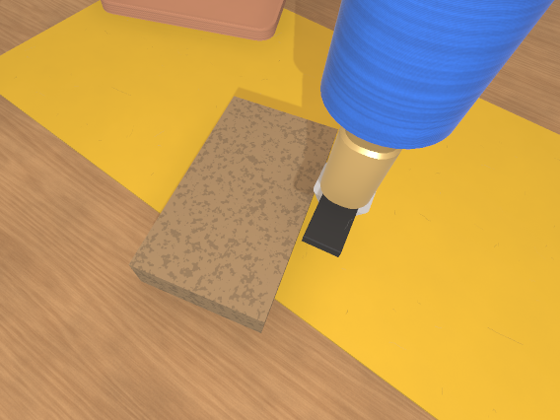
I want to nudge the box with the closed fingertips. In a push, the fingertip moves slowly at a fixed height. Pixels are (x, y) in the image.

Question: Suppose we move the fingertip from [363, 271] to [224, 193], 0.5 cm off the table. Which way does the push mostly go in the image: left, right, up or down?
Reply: left

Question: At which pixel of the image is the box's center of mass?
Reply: [245, 200]

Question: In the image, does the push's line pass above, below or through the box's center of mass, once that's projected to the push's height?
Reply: Through it

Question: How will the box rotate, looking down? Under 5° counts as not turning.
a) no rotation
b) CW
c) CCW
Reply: a
